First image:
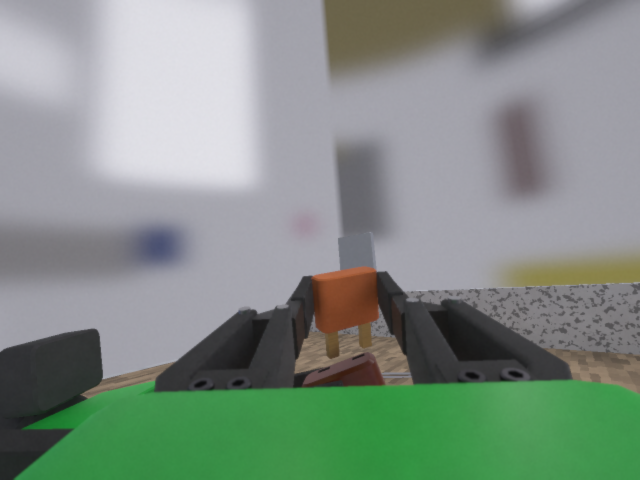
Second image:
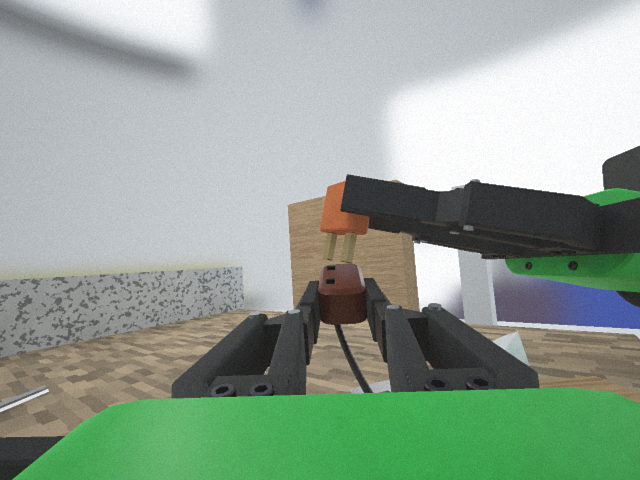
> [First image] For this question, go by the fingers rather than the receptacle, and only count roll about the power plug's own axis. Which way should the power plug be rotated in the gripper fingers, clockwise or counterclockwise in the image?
Clockwise
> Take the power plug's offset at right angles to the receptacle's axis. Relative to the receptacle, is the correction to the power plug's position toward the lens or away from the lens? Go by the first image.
Away from the lens
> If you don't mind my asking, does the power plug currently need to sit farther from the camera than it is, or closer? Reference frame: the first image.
farther
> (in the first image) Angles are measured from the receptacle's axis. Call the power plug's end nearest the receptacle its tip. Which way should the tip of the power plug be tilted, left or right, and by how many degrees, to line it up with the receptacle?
Right, 16 degrees
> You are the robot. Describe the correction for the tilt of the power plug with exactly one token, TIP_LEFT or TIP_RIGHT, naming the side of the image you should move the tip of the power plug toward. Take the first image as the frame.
TIP_RIGHT
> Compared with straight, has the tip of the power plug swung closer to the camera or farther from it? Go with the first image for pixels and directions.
farther
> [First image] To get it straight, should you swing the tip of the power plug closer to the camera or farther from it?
closer
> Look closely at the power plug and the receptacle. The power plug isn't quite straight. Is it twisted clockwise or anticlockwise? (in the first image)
anticlockwise
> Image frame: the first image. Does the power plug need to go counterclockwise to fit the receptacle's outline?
No
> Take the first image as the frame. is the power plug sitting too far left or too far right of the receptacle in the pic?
too far right
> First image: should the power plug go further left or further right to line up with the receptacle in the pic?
further left
